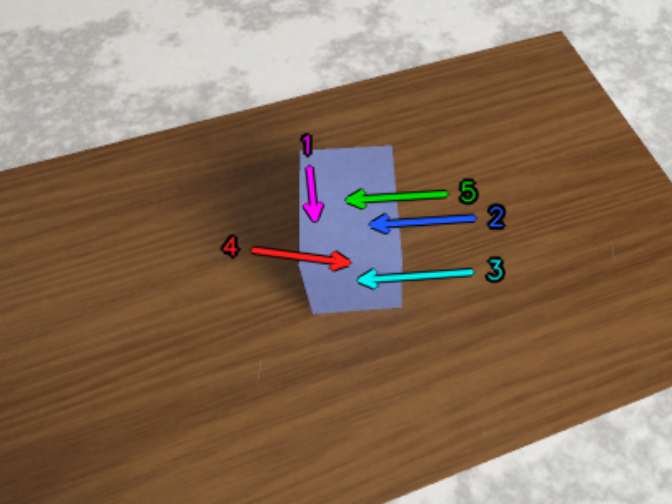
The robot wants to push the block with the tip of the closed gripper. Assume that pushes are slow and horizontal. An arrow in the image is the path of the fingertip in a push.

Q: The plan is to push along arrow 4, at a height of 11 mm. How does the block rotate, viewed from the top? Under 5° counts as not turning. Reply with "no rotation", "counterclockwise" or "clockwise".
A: counterclockwise
